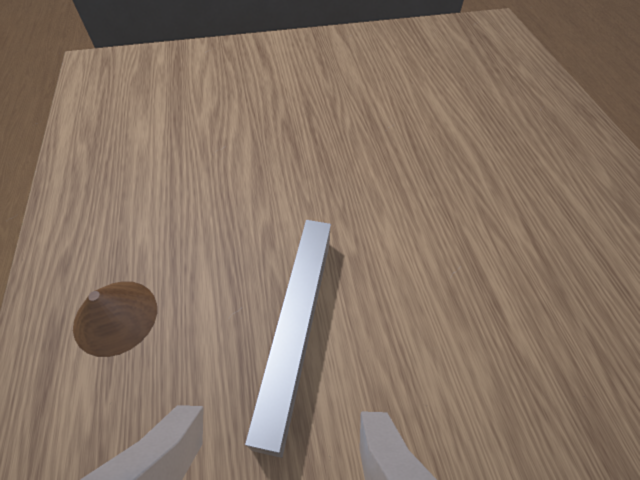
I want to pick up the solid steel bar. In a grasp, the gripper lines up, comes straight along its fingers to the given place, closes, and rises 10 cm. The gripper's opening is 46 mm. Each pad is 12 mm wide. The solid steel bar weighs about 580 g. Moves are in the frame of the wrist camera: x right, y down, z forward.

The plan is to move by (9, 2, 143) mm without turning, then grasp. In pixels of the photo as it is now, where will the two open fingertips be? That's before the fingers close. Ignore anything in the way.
(281, 327) and (352, 329)

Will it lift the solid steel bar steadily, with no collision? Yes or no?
No

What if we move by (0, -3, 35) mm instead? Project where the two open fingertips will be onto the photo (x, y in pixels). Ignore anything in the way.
(230, 375) and (350, 379)

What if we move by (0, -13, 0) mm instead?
(202, 382) and (360, 388)
